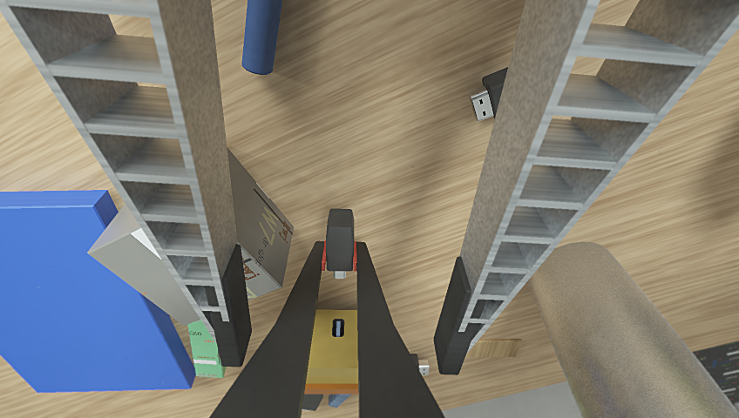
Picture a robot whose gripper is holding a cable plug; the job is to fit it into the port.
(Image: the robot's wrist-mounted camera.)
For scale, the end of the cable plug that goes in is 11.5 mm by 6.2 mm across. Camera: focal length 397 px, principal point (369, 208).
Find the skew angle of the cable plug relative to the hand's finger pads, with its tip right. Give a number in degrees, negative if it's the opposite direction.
0
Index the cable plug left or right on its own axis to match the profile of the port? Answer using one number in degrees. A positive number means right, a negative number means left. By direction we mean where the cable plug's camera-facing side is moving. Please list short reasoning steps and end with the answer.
Across its tip, its midline runs from (333, 270) to (346, 270)
Matched to the port, that would run from (333, 270) to (346, 270)
So it's rolled about 0°
=> 0
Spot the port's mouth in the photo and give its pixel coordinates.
(338, 327)
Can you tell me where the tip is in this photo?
(340, 270)
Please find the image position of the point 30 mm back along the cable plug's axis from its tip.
(340, 219)
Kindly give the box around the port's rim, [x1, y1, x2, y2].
[331, 318, 344, 337]
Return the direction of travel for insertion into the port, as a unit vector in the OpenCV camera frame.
[-0.05, 0.80, 0.60]
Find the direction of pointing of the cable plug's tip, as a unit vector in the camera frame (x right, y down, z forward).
[-0.05, 0.82, 0.58]
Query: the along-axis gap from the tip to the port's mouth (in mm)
44.0 mm
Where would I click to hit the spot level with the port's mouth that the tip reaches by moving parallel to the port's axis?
(339, 327)
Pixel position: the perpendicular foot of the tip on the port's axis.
(338, 270)
